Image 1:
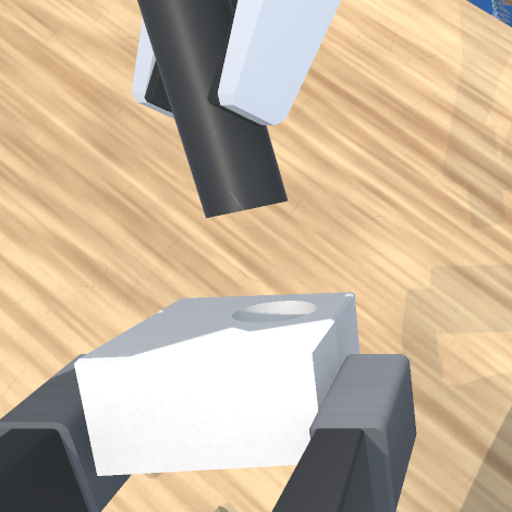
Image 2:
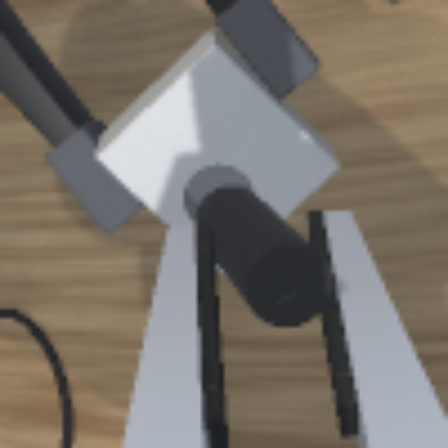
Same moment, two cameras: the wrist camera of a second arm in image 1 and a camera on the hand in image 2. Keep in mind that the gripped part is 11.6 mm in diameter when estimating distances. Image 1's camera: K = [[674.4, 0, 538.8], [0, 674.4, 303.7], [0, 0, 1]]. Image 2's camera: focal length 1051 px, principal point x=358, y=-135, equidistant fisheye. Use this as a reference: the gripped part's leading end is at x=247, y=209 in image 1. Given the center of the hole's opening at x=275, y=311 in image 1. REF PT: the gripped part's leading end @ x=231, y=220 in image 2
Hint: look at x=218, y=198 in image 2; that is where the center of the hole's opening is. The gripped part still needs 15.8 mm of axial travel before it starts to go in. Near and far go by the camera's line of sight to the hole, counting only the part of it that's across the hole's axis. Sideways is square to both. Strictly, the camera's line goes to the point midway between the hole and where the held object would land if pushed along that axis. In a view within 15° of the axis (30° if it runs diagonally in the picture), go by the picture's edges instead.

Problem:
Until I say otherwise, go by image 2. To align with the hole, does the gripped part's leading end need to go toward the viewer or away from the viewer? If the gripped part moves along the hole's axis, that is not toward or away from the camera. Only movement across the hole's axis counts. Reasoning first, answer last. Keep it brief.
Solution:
Image 2: tip at x=231, y=220, hole at x=218, y=198
Image 1: tip at x=247, y=209, hole at x=275, y=311
Let g be the gap along the axis, d the offset away from image 2's camera, and s the offset to the right in image 2
s ≈ 1.5 mm
In image 2 it looks 3.8 mm out along the axis: 0.33 g + 0.95 d - 0.01 s = 3.8
In image 1 it looks 15.4 mm out along the axis: 0.97 g + 0.14 d + 0.2 s = 15.4
Solving: g = 15.8 mm, d = -1.5 mm
Final answer: away

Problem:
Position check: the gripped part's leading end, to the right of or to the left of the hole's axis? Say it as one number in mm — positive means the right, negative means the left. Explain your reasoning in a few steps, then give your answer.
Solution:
Tip at x=231, y=220, hole at x=218, y=198
Gap along the axis ≈ 15.8 mm
Pushed straight in, it lands at x=226, y=189
Its miss has a component of 8.7 px to the right
Scale that way ≈ 5.81 px/mm
Offset = 8.7 / 5.81 = 1.5 mm
Final answer: 1.5

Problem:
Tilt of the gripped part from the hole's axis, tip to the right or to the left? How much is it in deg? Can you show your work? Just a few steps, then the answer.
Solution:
Tip at x=231, y=220
30 mm back along its center line: x=281, y=277
If it were straight, that would be at x=243, y=297
The difference has a component of 40.9 px to the right
At about 7.66 px/mm, that's 40.9 / 7.66 = 5.3 mm
Its rear end leans asin(5.3 / 30) = 10° that way, so its tip points to the left
Final answer: left, 10°

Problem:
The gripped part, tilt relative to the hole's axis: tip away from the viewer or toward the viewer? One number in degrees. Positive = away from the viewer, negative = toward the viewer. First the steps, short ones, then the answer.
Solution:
Tip at x=231, y=220
30 mm back along its center line: x=281, y=277
If it were straight, that would be at x=243, y=297
The difference has a component of 13.6 px toward the viewer
At about 6.84 px/mm, that's 13.6 / 6.84 = 2.0 mm
Its rear end leans asin(2.0 / 30) = 4° that way, so its tip points away from the viewer
Final answer: 4

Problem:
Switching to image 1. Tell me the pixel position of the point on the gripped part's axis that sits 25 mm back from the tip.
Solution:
x=194, y=33

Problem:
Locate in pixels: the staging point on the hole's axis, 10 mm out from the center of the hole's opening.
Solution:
x=267, y=247

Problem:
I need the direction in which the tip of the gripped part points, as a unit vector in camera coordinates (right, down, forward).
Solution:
[0.20, 0.95, 0.22]

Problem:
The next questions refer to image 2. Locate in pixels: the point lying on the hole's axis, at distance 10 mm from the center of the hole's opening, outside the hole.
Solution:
x=221, y=217

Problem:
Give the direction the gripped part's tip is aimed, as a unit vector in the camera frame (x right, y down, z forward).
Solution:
[-0.33, 0.07, 0.94]

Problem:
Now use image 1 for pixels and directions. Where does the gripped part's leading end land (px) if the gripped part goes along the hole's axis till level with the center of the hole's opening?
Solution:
x=261, y=312

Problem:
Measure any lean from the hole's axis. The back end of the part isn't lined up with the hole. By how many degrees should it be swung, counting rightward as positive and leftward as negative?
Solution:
+9°

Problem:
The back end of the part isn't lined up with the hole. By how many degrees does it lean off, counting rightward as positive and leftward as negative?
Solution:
-9°
